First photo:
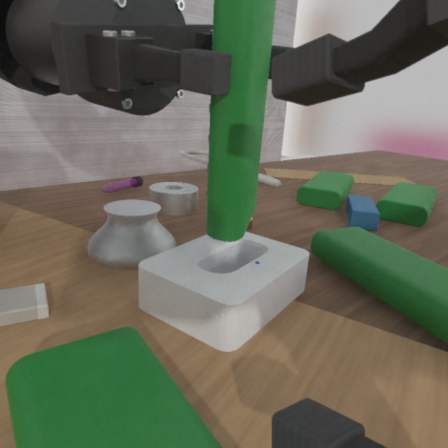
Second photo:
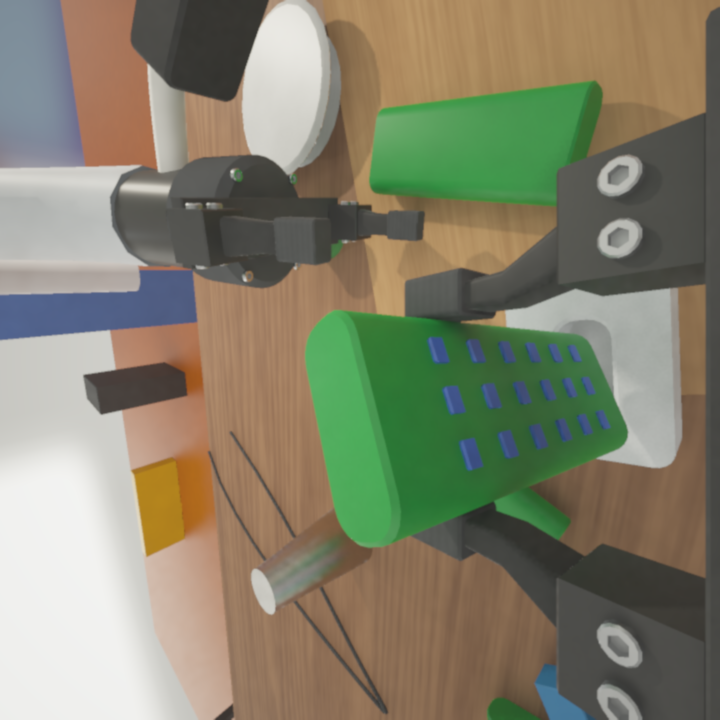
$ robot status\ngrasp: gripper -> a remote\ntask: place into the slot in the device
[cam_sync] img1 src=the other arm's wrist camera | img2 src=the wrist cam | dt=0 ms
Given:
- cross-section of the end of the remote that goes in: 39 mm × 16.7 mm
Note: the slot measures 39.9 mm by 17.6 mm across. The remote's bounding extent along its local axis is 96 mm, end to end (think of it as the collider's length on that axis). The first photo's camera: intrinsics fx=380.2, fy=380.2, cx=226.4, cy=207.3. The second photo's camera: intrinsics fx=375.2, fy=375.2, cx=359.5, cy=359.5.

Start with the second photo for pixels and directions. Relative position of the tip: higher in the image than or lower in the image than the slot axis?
Lower
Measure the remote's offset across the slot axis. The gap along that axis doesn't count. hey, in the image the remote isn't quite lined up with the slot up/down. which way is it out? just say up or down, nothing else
down
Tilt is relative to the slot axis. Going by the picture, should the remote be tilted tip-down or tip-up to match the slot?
tip-up
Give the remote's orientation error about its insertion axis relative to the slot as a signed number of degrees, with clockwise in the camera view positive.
-22°
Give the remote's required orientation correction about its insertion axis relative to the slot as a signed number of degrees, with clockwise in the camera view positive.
22°
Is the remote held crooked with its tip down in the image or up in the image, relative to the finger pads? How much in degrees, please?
0 deg
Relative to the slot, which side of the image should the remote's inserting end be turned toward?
Left
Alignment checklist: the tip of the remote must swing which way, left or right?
left
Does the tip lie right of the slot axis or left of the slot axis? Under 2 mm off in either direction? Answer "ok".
Right
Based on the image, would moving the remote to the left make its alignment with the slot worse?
No
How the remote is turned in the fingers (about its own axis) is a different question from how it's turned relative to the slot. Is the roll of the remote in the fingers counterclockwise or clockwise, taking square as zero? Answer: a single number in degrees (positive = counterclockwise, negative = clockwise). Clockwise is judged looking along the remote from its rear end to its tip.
22
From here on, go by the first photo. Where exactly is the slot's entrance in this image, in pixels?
(233, 254)
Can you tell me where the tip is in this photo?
(231, 220)
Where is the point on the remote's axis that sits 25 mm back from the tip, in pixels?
(235, 169)
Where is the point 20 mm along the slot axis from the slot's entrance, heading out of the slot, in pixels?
(236, 213)
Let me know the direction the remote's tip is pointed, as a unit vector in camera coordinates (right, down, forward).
[-0.06, 0.89, 0.46]
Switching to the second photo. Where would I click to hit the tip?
(582, 392)
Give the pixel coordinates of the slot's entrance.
(583, 375)
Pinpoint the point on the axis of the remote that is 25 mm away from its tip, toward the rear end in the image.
(545, 396)
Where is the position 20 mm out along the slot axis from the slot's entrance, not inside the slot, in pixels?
(565, 387)
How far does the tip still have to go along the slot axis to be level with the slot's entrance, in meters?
0.0153 m
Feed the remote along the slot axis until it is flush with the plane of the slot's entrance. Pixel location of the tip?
(595, 382)
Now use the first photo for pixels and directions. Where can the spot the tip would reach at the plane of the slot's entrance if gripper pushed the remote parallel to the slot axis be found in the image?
(229, 251)
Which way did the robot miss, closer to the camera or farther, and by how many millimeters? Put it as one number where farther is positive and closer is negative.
+4.0 mm
